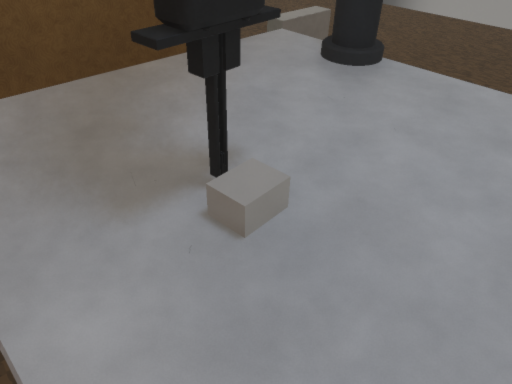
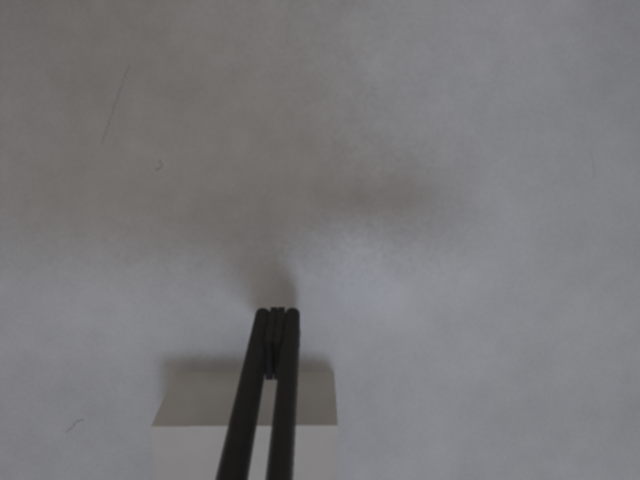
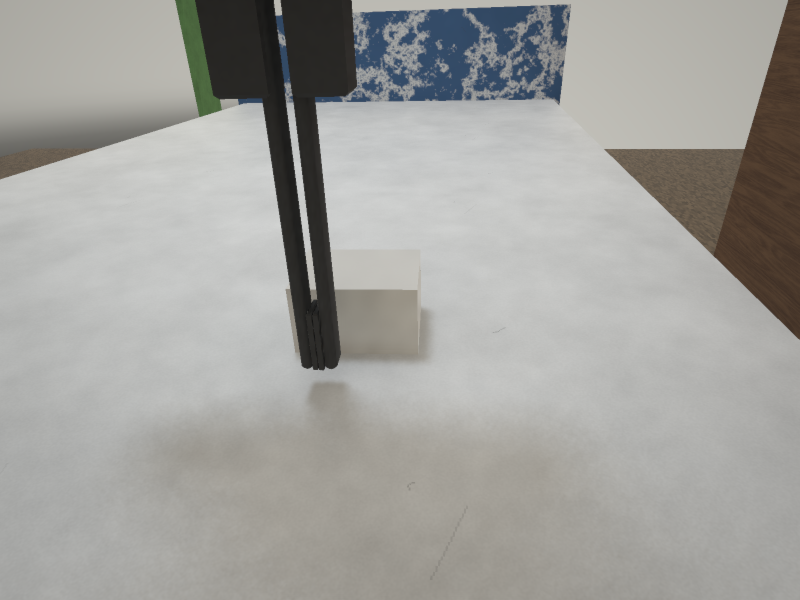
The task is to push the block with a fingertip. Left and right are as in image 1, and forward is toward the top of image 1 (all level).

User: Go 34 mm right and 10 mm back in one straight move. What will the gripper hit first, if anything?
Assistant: The block
